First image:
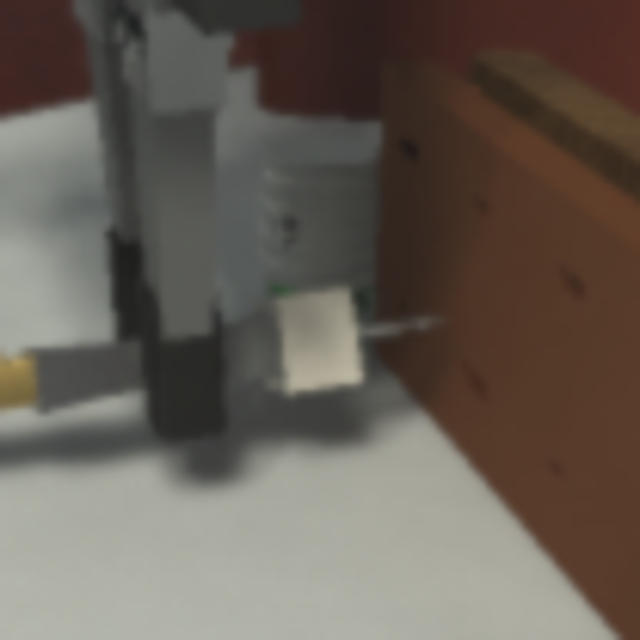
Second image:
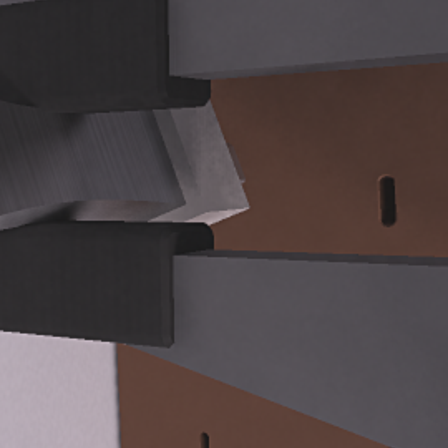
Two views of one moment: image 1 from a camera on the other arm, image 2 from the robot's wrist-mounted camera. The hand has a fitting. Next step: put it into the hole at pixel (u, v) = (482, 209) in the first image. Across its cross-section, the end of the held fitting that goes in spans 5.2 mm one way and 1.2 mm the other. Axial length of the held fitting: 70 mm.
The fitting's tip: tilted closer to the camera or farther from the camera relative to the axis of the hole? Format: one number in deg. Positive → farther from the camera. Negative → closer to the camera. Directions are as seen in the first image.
-1

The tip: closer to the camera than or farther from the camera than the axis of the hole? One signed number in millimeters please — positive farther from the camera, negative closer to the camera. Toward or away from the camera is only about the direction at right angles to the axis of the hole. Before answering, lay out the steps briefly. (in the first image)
The first image: tip at (440,320), hole at (482,209)
The second image: tip at (235,163), hole at (387,200)
Let g be the gap along the axis, d the offset away from the first image's camera, and s the offset downward in the first image
s ≈ 14.5 mm
In the first image it looks 6.4 mm out along the axis: 0.94 g + 0.33 d - 0.01 s = 6.4
In the second image it looks -6.7 mm across the axis (down is positive): -0.97 d + 0.23 s = -6.7
Solving: g = 3.3 mm, d = 10.3 mm
=> 10.3

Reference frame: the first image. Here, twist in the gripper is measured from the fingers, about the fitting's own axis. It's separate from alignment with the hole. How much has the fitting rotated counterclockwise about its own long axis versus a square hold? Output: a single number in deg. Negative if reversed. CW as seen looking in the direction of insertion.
21

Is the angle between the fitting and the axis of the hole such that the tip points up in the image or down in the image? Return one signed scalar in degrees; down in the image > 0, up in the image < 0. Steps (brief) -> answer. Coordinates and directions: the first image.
Tip at (440,320)
50 mm back along its center line: (75,373)
If it were straight, that would be at (73,346)
The difference has a component of 27.6 px down in the image
At about 7.63 px/mm, that's 27.6 / 7.63 = 3.6 mm
Its rear end leans asin(3.6 / 50) = 4° that way, so its tip points up in the image
=> -4

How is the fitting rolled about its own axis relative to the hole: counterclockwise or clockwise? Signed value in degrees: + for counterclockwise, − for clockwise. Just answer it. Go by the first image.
19

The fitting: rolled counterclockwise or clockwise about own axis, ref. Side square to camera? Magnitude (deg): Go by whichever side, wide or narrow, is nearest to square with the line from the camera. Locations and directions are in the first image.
Hard to tell from this view: probably between 26 degrees clockwise and 49 degrees counterclockwise. A closer look or another angle would help.

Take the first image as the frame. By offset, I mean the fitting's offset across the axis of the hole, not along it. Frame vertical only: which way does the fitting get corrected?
Toward the top

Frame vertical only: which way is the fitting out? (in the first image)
Toward the bottom
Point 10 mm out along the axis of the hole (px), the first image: (409,213)
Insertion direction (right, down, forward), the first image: [0.96, -0.09, 0.26]
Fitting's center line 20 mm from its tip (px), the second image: (151,165)
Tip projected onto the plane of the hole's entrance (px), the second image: (245,163)
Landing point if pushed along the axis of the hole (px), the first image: (463,319)

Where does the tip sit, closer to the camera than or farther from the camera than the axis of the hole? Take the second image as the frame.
Farther

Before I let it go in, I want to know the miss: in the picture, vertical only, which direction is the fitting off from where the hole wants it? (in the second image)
Up

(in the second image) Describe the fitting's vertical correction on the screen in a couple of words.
Move it down
